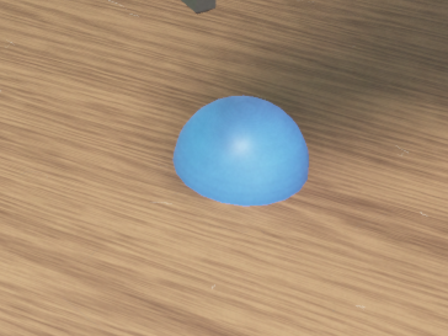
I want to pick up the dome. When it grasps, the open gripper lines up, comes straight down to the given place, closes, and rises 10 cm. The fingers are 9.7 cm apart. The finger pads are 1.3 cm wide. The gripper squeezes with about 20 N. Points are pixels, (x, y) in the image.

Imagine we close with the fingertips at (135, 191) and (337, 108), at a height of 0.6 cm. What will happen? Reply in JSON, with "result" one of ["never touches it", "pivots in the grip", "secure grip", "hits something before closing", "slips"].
{"result": "secure grip"}
